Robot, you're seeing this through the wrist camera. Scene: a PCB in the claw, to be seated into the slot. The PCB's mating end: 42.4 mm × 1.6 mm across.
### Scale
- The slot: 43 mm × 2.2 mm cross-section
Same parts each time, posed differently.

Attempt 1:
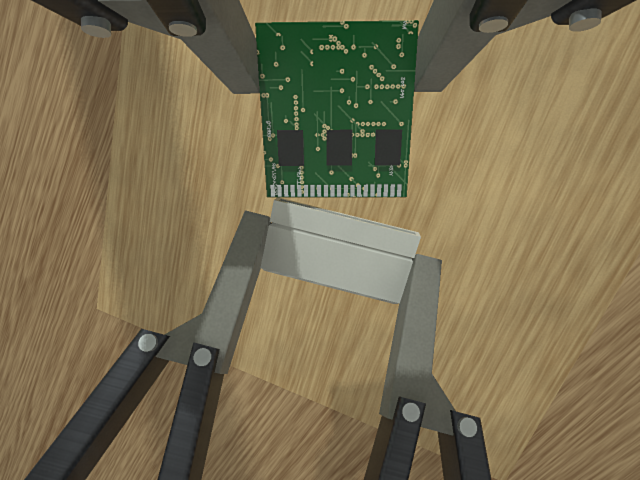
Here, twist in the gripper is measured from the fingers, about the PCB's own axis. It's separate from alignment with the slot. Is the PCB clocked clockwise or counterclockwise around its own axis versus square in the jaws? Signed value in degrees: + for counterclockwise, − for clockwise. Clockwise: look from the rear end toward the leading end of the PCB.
0
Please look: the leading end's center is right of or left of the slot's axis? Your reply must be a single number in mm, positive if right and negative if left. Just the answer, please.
-5
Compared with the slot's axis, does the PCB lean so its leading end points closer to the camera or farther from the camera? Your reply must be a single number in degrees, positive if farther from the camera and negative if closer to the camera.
6
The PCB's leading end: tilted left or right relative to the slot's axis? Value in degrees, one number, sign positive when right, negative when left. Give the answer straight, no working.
13

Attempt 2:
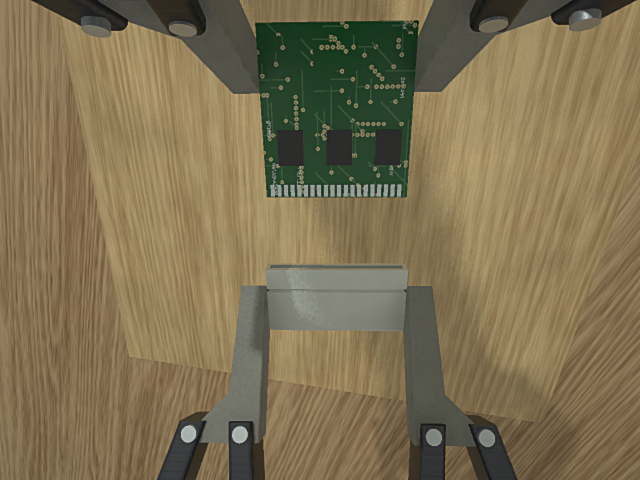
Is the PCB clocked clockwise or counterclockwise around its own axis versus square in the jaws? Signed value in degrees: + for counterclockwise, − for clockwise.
0
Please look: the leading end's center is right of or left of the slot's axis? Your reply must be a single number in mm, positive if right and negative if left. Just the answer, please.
0
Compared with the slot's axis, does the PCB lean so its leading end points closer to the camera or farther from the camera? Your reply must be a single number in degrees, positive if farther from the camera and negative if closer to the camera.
0
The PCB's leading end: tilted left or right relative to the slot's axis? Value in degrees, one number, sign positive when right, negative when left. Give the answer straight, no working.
0

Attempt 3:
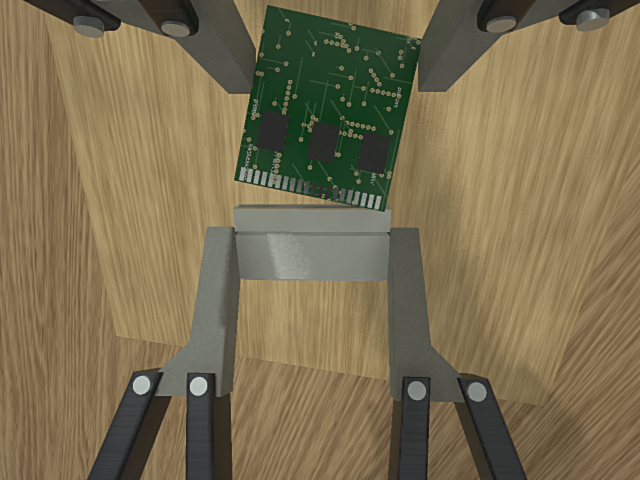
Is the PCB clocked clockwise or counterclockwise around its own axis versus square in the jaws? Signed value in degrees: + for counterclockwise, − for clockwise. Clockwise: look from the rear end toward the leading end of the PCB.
2
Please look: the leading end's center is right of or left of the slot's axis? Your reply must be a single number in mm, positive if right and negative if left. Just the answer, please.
-1
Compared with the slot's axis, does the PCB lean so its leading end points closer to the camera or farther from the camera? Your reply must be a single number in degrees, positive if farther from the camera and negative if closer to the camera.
-17
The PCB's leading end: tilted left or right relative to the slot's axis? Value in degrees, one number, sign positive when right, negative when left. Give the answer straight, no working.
-13

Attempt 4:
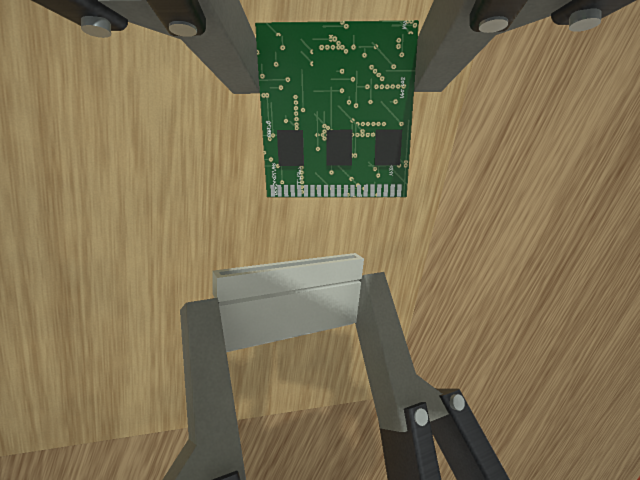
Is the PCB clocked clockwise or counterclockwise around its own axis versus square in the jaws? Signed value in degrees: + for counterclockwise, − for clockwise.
0
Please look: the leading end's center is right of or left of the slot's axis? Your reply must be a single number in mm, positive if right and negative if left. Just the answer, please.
11
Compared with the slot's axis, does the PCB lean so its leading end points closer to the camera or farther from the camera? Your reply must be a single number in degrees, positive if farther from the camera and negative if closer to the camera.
4
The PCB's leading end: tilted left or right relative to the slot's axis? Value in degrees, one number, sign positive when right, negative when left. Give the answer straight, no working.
5

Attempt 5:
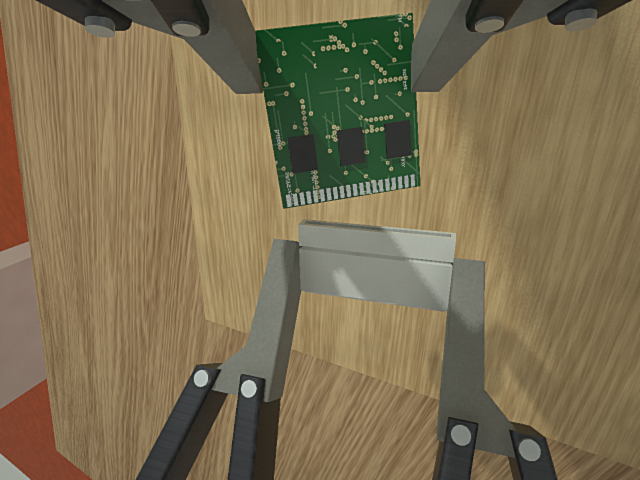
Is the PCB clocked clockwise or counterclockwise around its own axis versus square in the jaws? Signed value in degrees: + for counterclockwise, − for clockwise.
11
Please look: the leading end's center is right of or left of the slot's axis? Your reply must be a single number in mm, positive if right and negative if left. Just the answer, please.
-7
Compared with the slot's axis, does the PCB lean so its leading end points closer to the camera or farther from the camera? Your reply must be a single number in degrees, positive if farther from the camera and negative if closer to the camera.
-1
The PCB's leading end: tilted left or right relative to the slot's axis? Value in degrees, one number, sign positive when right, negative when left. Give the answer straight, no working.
7

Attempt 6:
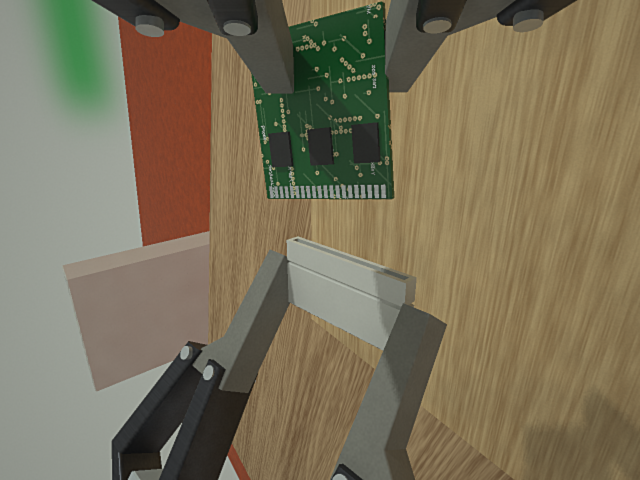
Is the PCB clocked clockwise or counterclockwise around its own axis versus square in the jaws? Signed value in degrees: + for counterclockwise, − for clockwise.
-29
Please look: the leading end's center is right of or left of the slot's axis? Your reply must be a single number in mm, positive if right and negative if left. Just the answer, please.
-6
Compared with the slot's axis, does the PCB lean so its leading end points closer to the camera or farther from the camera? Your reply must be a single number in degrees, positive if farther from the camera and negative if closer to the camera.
-5
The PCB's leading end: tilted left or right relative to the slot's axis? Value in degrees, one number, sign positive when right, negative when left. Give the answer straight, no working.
6

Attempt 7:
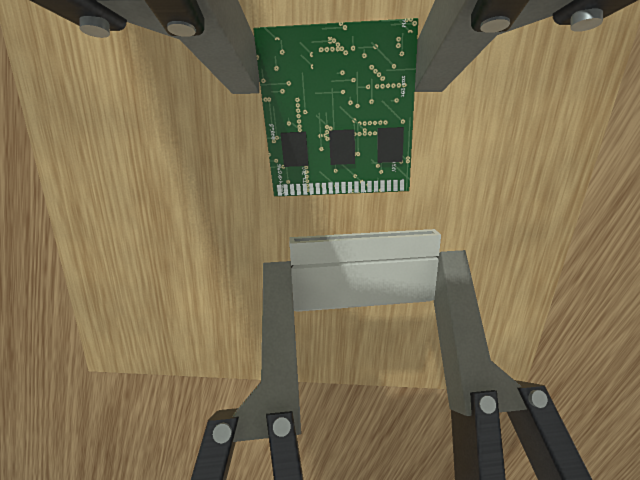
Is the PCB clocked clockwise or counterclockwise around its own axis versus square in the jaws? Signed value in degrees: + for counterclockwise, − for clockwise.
0
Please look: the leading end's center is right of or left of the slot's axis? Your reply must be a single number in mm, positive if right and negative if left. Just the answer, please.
-8
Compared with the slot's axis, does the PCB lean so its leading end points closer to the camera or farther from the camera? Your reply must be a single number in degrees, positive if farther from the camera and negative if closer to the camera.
7
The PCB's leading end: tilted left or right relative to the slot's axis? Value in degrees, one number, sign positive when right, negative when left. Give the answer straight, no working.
2
